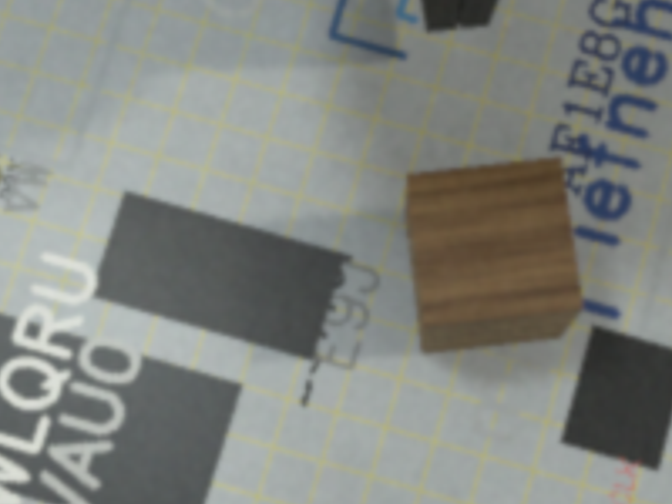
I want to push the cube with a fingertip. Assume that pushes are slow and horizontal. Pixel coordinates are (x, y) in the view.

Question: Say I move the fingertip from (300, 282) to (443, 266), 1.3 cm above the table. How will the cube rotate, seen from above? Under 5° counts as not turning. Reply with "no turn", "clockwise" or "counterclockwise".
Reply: no turn

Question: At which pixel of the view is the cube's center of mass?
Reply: (487, 261)

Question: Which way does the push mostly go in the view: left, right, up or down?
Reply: right
